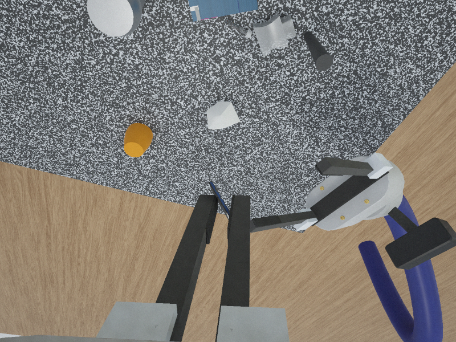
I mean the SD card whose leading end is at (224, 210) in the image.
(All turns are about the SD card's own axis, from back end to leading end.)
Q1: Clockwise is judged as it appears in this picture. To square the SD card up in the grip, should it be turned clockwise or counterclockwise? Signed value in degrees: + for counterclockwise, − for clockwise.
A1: -32
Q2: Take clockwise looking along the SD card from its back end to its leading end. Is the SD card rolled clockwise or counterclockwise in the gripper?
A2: counterclockwise
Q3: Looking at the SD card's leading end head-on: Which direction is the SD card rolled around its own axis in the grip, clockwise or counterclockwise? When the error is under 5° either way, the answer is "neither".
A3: clockwise
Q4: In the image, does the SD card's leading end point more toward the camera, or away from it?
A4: away
